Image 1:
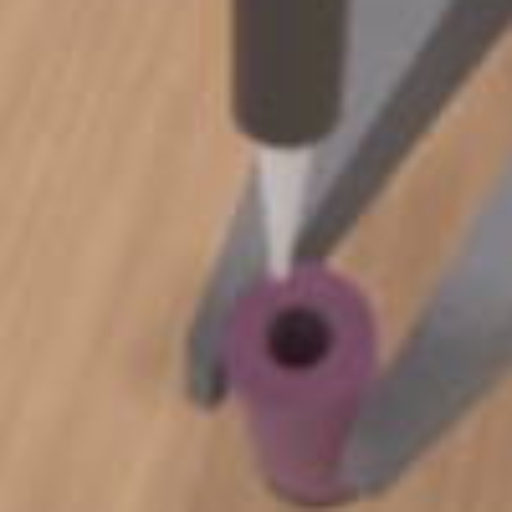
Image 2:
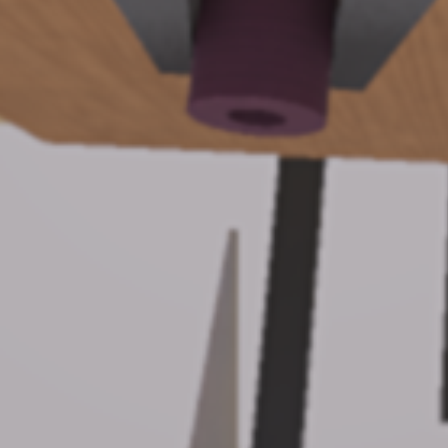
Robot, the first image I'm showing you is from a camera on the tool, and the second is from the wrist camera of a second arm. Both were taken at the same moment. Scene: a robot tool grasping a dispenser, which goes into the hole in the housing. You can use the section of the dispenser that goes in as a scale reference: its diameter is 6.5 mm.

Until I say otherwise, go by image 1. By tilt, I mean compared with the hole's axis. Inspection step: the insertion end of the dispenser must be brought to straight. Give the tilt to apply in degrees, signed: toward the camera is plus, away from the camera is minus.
-7°

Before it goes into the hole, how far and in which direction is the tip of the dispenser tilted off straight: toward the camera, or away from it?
7° toward the camera

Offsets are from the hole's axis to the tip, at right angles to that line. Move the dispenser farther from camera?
No

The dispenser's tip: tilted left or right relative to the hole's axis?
left

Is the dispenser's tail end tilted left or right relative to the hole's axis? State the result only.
right
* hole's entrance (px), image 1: (298, 337)
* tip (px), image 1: (279, 275)
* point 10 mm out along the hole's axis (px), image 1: (291, 303)
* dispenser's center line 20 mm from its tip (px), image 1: (283, 171)
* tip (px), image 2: (233, 230)
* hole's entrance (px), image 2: (256, 117)
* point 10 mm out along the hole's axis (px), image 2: (248, 192)
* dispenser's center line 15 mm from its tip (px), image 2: (222, 350)
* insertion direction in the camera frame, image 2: [0.09, -0.92, 0.38]
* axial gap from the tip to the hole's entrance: 15 mm
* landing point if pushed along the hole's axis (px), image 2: (245, 115)
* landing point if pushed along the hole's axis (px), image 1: (291, 327)
